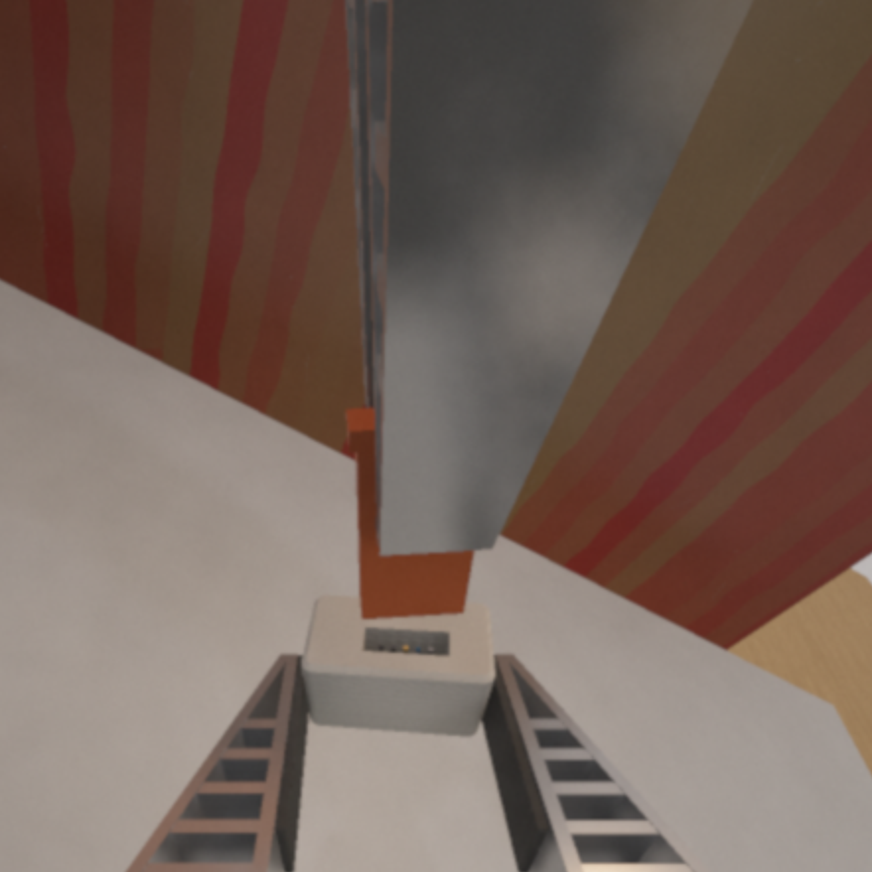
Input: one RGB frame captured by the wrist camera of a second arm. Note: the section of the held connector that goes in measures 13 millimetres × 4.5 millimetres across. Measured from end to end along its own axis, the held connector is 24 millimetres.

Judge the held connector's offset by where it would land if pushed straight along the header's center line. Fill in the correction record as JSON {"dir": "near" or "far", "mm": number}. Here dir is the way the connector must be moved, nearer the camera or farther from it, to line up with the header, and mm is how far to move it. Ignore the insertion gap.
{"dir": "far", "mm": 6.6}
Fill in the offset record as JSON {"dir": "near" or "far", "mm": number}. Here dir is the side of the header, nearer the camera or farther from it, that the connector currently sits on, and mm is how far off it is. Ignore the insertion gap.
{"dir": "near", "mm": 6.6}
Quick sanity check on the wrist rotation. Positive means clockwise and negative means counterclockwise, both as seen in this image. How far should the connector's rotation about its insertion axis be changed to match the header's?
9°
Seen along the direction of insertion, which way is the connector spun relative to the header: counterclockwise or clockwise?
It's spun counterclockwise.
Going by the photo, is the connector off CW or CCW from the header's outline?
It's off 9° CCW.
